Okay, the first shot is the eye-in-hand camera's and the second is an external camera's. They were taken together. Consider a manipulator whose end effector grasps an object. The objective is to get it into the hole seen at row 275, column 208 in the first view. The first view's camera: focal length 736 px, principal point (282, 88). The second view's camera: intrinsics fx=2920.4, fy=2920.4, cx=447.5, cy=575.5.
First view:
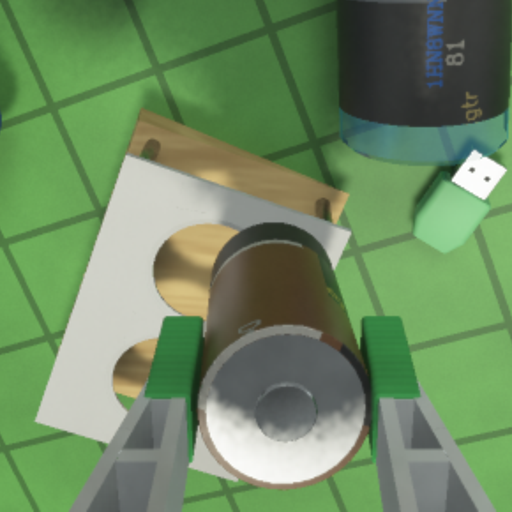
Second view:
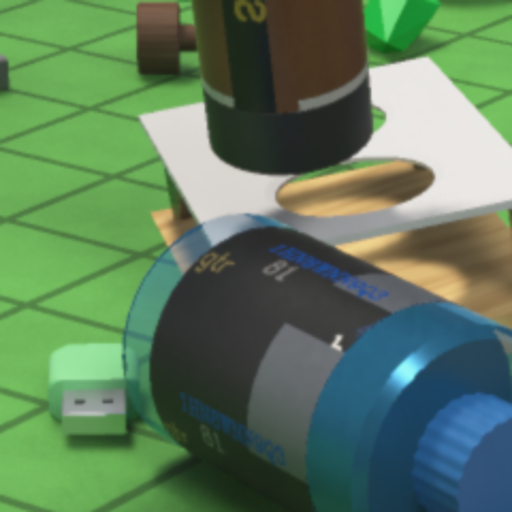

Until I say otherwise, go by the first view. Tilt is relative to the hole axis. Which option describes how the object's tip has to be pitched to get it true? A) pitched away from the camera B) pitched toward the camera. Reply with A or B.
B

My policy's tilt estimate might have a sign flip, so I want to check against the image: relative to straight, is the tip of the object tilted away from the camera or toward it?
The tip is tilted away from the camera.

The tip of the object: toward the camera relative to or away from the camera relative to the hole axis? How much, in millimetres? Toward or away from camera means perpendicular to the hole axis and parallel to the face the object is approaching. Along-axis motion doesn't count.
toward, 12.0 mm

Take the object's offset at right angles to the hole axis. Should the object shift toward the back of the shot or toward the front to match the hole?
Toward the back

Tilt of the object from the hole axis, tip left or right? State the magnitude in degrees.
left, 2°

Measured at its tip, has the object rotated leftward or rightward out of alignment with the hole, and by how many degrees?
Leftward, 2°

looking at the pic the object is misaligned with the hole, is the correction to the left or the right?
to the left
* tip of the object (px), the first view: (272, 281)
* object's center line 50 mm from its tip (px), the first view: (282, 378)
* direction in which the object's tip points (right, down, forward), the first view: [-0.06, -0.13, 0.99]
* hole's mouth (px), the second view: (354, 181)
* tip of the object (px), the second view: (291, 134)
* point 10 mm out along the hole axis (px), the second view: (347, 136)
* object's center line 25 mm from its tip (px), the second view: (279, 21)
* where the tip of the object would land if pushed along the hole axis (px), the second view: (304, 220)
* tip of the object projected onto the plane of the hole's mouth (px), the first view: (273, 245)

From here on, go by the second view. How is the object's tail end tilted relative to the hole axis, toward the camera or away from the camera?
toward

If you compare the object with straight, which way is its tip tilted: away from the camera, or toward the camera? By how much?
Away from the camera, 10 degrees
